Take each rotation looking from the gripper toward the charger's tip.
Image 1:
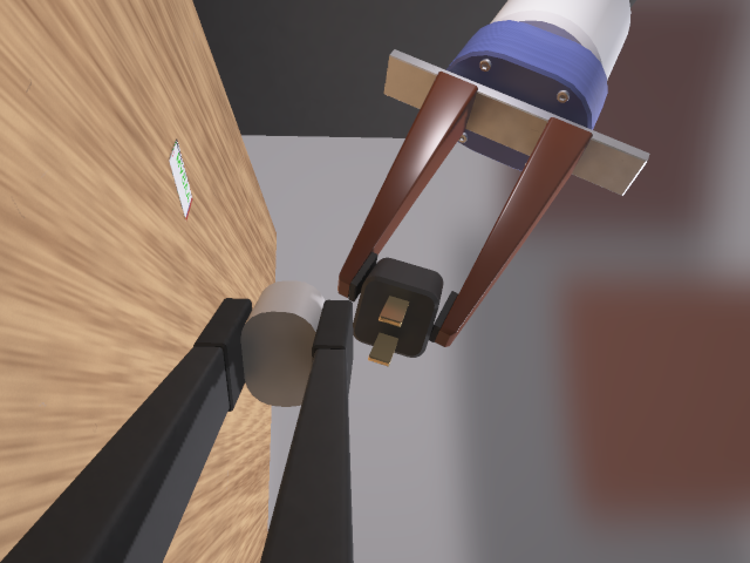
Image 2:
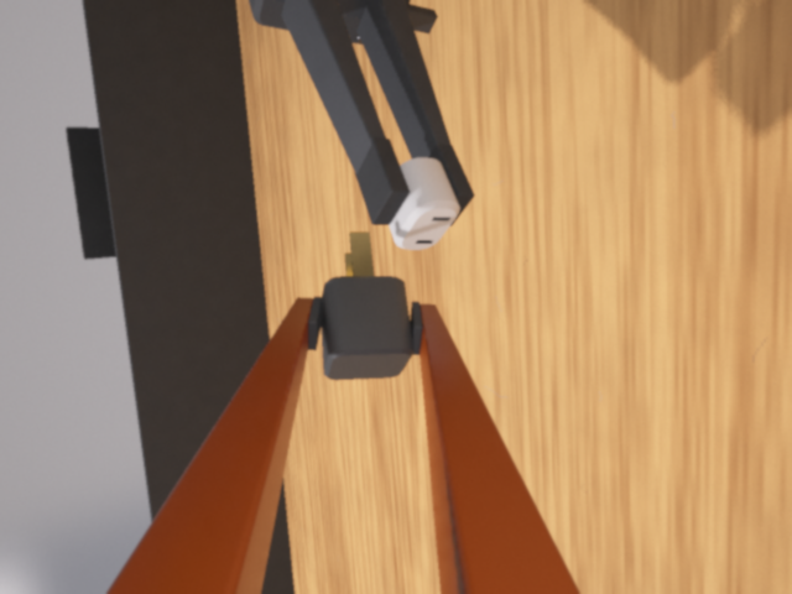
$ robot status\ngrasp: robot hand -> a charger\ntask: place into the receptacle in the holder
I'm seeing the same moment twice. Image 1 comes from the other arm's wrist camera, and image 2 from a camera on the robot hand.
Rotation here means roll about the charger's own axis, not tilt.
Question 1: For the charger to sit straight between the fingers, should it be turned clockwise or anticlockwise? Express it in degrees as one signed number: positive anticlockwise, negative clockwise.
7.5
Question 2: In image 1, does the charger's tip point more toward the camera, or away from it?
Toward
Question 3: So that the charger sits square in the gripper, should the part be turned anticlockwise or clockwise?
Anticlockwise
